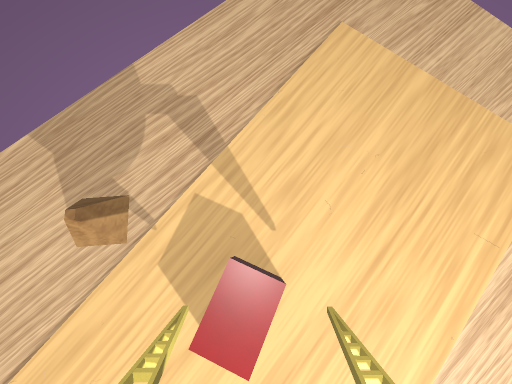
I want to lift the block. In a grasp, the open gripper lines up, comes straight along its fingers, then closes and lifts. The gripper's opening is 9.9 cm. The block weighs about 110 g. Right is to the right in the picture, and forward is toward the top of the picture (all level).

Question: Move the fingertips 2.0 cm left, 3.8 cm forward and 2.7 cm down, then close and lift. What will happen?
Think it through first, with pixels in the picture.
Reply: Open fingertips: (177, 252) and (291, 253)
Their height above the table: 1.7 cm
Way in: clear.
The fingers overlap it by 2.7 cm from their tips.
They meet a corner or a slope.
That's too steep for friction to hold.
Answer: It slips out as the fingers close.
